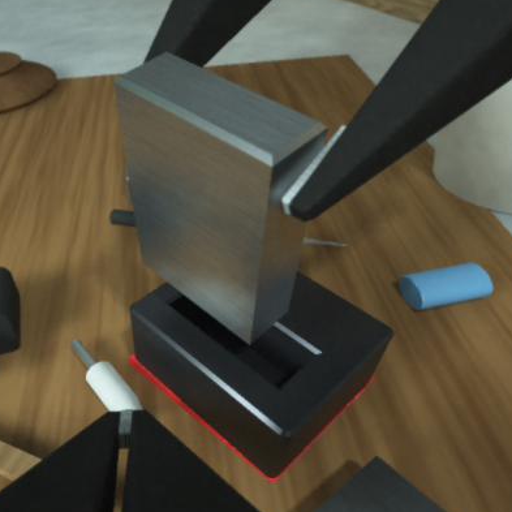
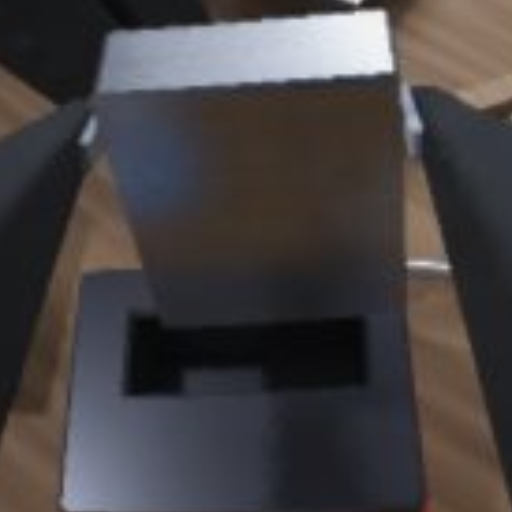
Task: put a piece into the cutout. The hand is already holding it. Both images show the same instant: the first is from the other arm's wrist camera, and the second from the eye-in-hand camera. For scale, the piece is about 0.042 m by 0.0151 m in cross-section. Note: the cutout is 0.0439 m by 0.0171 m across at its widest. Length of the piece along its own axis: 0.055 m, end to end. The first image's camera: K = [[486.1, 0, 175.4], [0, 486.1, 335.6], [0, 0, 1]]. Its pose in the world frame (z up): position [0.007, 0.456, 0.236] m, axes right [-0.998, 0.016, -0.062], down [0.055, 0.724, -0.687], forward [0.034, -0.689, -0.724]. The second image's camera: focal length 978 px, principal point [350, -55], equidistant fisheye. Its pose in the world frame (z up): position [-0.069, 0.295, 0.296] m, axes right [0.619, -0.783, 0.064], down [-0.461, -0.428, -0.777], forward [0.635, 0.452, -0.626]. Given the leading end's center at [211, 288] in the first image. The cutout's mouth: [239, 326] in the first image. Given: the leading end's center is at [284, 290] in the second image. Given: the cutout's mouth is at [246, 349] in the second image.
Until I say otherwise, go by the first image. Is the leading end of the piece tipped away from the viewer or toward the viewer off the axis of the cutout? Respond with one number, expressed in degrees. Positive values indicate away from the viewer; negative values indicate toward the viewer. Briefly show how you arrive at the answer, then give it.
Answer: If it were straight, the piece would be seen about 46° from end-on
It's seen about 41° from end-on
Its tail end leans 46 - 41 = 5° toward the viewer, so its leading end points away from the viewer
Answer: +5
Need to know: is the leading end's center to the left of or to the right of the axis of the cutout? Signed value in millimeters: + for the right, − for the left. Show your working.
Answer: Leading end at [211, 288], cutout at [239, 326]
Gap along the axis ≈ 13.2 mm
Pushed straight in, it lands at [209, 319]
Its miss has a component of 31.1 px to the left
Scale that way ≈ 3.33 px/mm
Offset = 31.1 / 3.33 = 9.3 mm
Answer: -9.3
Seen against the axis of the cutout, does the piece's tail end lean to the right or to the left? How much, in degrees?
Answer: left, 2°
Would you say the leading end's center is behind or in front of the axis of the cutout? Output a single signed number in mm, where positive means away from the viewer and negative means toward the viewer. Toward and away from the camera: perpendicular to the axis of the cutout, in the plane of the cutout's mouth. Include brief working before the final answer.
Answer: The first image: leading end at [211, 288], cutout at [239, 326]
The second image: leading end at [284, 290], cutout at [246, 349]
Let g be the gap along the axis, d the offset away from the first image's camera, and s the offset to the right in the first image
s ≈ -9.3 mm
In the first image it looks 9.4 mm out along the axis: 0.67 g + 0.75 d + 0.04 s = 9.4
In the second image it looks 8.9 mm out along the axis: 0.47 g - 0.78 d - 0.41 s = 8.9
Solving: g = 13.1 mm, d = 1.4 mm
Answer: +1.4
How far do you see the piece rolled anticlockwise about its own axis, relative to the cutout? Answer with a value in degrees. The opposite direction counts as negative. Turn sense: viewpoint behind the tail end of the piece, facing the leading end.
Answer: 0
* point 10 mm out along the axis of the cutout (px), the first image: [243, 302]
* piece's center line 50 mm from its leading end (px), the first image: [212, 123]
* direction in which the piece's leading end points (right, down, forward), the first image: [0.05, 0.57, 0.82]
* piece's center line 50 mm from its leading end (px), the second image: [248, 80]
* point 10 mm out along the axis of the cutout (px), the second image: [240, 324]
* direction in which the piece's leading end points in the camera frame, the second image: [0.05, 0.83, 0.56]
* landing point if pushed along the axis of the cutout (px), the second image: [289, 325]
